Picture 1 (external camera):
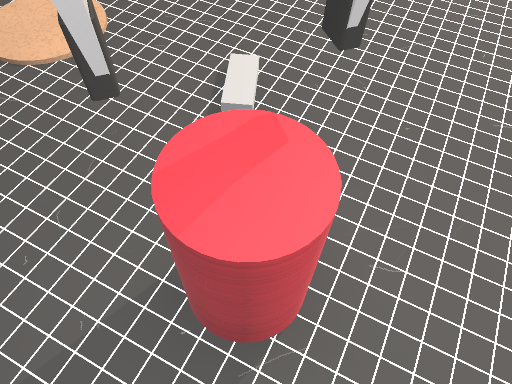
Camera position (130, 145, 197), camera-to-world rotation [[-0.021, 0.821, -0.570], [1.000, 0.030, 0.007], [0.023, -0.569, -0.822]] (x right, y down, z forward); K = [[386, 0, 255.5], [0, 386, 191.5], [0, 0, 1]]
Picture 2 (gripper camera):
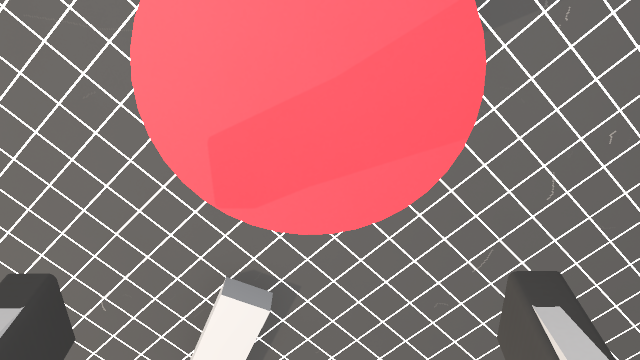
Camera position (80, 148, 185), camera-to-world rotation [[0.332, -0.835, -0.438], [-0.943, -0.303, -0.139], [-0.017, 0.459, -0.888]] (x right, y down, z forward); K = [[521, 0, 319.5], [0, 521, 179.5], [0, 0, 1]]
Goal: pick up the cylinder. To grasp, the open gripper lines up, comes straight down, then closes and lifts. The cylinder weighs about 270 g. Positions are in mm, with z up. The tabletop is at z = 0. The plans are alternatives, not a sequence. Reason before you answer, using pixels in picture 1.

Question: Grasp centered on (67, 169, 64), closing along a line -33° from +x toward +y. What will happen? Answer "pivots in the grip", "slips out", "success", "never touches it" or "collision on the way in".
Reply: Open fingertips: (262, 340) and (359, 193)
Their height above the table: 64 mm
Way in: clear.
The fingers overlap it by 30 mm from their tips.
They meet a corner or a slope.
That's too steep for friction to hold.
Answer: slips out

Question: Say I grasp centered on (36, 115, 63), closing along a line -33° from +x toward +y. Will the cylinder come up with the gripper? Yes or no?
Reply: Open fingertips: (122, 252) and (235, 136)
Their height above the table: 63 mm
Way in: clear.
The fingers overlap it by 31 mm from their tips.
They meet a corner or a slope.
That's too steep for friction to hold.
Answer: No

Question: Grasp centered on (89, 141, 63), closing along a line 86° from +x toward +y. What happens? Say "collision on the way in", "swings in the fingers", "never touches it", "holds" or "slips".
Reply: Open fingertips: (137, 304) and (346, 324)
Their height above the table: 63 mm
Way in: clear.
The fingers overlap it by 31 mm from their tips.
They meet a corner or a slope.
That's too steep for friction to hold.
Answer: slips

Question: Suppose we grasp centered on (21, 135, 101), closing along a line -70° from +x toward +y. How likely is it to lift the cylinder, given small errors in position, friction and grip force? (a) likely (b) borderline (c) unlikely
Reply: Open fingertips: (130, 118) and (321, 76)
Their height above the table: 101 mm
Way in: clear.
Between the pads: nothing. They close 7 mm short of it.
Answer: c
